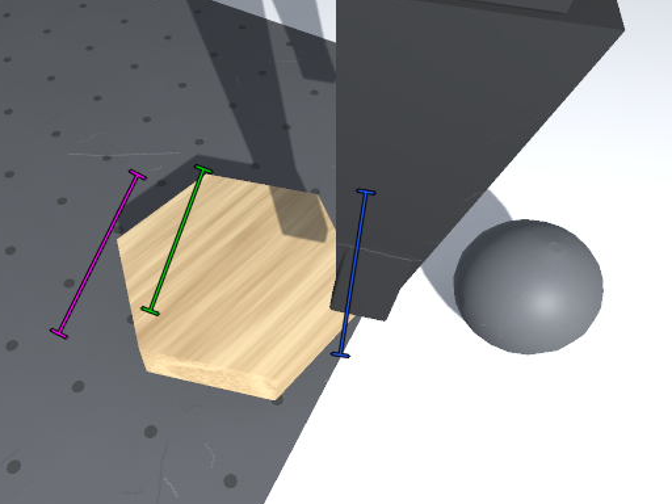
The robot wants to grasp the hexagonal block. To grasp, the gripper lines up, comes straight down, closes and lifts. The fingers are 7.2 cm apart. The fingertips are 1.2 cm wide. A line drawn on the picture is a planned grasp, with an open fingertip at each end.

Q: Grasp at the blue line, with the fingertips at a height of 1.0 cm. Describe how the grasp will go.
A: It slips out as the fingers close.
